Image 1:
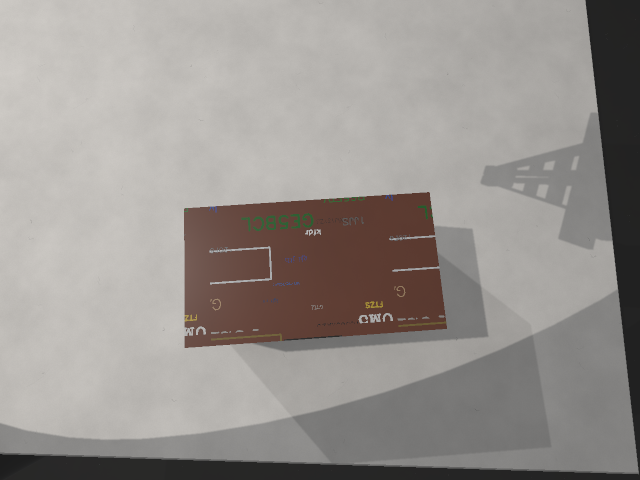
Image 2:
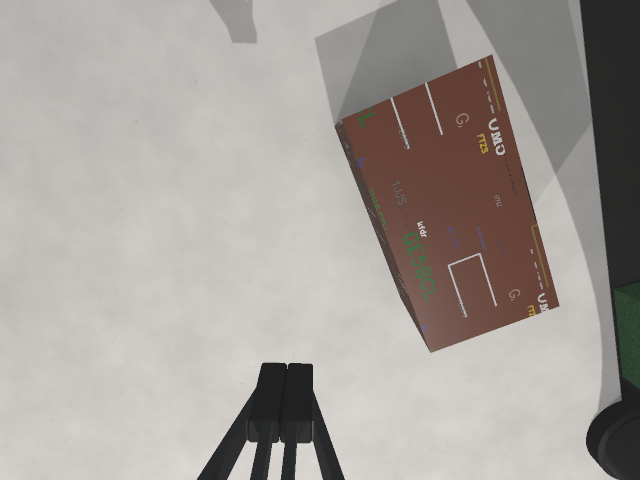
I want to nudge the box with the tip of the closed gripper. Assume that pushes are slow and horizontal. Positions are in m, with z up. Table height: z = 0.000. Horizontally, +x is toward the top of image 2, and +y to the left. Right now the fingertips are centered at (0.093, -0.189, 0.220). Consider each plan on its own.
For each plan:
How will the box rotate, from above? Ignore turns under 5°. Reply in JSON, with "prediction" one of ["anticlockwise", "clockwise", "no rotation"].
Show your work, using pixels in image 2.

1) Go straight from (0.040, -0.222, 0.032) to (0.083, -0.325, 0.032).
Center of mass: (434, 206)
Path: (343, 294) to (467, 246)
Looking along the push, its line passes 0.047 m right of the center of mass.
Pushing on the right turns it counterclockwise.
Answer: {"prediction": "anticlockwise"}

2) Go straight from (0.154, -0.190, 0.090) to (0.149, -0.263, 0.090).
Center of mass: (434, 206)
Path: (302, 161) to (417, 170)
Looking along the push, its line passes 0.028 m left of the center of mass.
Pushing on the left turns it clockwise.
Answer: {"prediction": "clockwise"}
